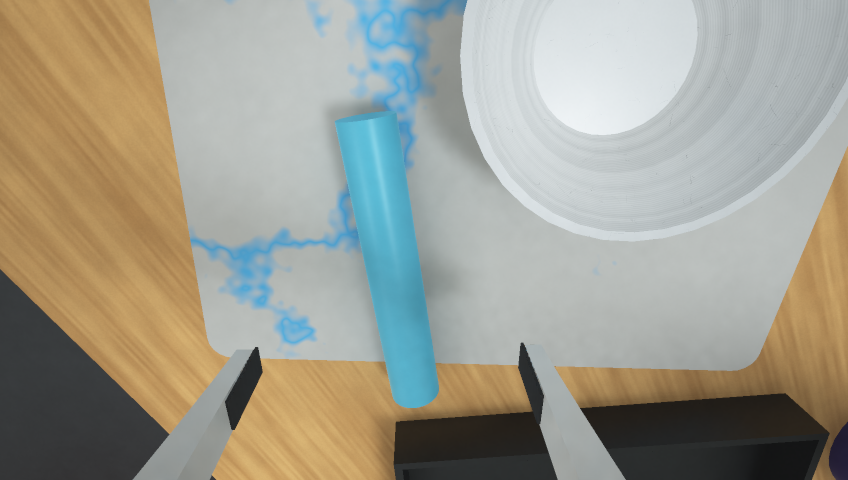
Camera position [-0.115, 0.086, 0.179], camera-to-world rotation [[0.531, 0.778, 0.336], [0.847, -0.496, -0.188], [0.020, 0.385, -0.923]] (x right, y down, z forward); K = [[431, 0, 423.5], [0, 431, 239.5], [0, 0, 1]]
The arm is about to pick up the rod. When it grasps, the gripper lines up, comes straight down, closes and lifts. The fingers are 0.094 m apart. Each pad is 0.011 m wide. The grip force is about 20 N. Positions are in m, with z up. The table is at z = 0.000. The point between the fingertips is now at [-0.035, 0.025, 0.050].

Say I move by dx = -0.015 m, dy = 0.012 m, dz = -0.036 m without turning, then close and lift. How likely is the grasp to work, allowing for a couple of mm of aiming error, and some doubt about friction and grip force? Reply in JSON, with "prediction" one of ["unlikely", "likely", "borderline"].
{"prediction": "borderline"}

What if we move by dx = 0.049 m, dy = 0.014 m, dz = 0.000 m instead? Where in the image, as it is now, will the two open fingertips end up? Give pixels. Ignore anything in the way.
[371, 429] and [608, 424]

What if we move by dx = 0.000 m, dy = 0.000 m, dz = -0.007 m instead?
[266, 348] and [515, 344]
